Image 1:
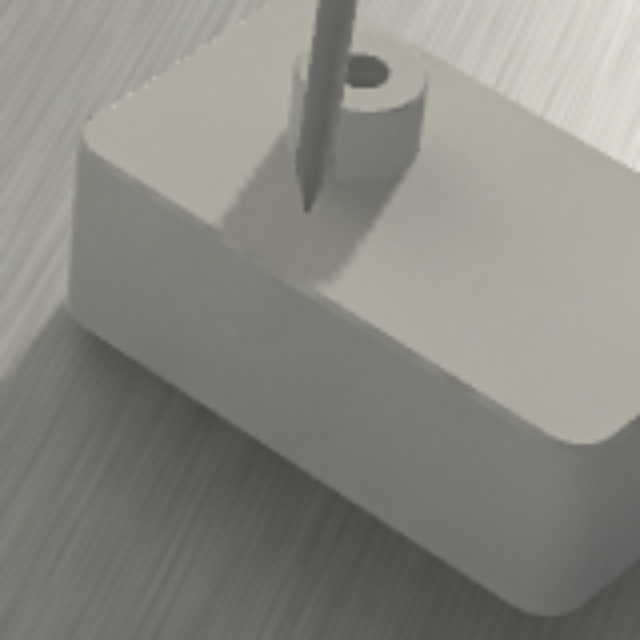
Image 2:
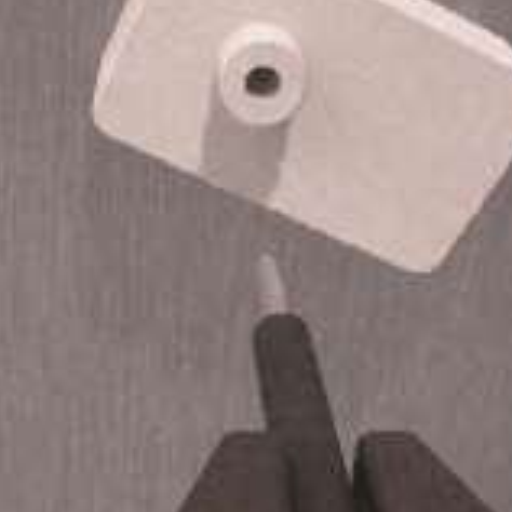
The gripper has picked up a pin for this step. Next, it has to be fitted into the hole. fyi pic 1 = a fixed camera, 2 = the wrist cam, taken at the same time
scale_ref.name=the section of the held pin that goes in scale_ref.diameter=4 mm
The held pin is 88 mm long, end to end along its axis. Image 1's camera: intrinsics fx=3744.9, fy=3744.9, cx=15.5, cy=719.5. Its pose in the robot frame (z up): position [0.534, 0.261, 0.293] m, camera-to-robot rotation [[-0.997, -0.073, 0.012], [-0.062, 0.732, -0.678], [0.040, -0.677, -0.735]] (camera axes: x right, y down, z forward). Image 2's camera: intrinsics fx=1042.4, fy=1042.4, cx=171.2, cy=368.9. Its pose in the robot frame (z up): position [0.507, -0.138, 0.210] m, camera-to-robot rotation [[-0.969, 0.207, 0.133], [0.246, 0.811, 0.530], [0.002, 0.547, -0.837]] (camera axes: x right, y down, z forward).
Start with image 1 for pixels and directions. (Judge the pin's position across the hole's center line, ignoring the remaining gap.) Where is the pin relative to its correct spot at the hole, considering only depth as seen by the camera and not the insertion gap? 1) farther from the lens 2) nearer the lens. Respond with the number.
2
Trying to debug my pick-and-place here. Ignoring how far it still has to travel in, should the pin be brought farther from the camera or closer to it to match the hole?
Farther
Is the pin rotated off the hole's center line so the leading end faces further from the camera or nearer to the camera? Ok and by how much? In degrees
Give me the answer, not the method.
Nearer, 4°
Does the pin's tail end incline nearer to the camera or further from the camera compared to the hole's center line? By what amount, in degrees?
Further, 4°
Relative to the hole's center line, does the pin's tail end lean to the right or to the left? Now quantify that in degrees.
Right, 1°
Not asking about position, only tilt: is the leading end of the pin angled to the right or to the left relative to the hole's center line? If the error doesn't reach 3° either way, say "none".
none
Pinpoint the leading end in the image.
(306, 211)
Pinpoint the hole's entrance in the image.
(361, 71)
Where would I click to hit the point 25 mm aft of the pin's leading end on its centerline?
(336, 11)
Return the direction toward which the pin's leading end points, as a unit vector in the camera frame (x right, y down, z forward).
[-0.07, 0.72, 0.69]
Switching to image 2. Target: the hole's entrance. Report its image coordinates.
(262, 84)
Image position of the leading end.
(263, 254)
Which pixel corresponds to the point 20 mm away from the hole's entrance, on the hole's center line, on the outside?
(272, 125)
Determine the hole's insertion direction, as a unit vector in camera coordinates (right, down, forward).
[0.00, -0.55, 0.84]
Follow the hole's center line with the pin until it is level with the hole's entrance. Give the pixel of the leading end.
(261, 245)
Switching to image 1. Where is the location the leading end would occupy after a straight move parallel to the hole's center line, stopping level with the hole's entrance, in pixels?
(303, 237)
